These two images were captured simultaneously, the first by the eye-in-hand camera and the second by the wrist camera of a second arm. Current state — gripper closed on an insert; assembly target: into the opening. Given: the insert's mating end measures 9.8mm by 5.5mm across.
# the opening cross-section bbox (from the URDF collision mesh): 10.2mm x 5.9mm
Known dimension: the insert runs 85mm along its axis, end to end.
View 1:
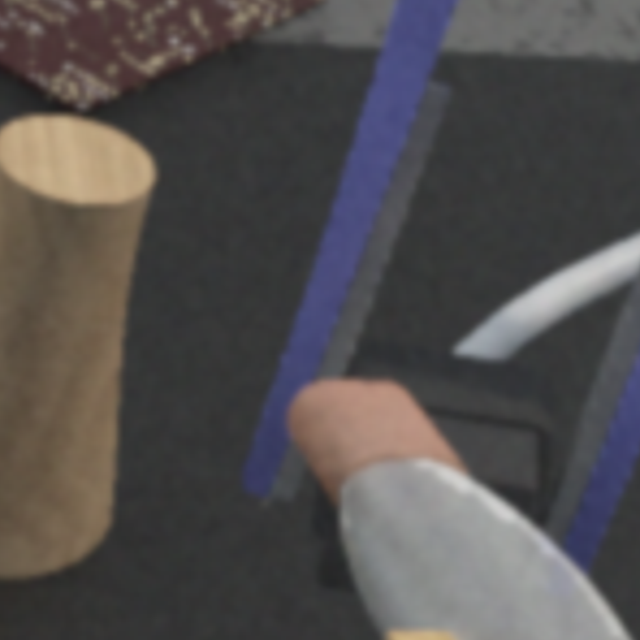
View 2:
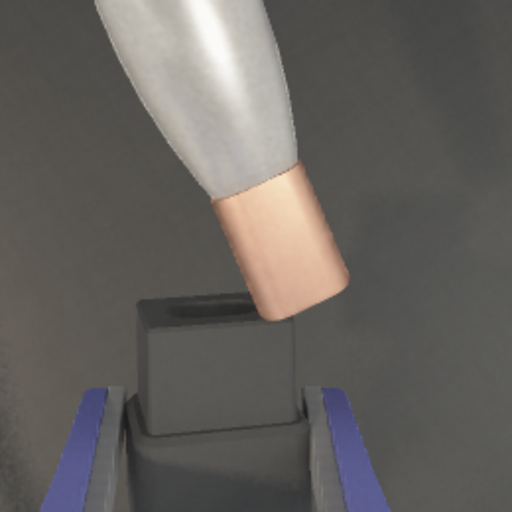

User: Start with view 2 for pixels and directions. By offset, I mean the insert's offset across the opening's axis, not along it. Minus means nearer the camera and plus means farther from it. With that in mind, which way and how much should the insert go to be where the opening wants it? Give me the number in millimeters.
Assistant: +9 mm
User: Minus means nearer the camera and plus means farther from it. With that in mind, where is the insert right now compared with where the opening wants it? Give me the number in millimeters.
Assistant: -9 mm
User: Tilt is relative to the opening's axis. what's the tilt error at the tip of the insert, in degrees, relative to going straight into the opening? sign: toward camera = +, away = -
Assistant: -3°
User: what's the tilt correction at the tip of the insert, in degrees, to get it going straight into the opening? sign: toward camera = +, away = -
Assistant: +3°
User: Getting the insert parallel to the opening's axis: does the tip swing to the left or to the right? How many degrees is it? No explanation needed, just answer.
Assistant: left, 22°
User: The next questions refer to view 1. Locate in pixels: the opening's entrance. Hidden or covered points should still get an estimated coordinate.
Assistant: (428,536)
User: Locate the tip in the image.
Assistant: (349,412)
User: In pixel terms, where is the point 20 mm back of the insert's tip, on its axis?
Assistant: (435,535)
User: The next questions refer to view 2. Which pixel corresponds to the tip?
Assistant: (306,298)
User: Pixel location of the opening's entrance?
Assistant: (212,308)
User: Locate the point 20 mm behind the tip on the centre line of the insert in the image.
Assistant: (228,116)
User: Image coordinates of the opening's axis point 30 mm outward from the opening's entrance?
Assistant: (206,33)
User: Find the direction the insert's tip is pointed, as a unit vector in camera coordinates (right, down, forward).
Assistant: [0.39, 0.91, 0.12]
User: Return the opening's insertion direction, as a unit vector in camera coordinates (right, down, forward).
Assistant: [0.02, 1.00, 0.09]
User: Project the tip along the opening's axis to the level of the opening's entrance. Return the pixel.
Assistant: (306,332)
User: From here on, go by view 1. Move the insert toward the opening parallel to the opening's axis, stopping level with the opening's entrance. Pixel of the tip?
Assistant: (352,396)
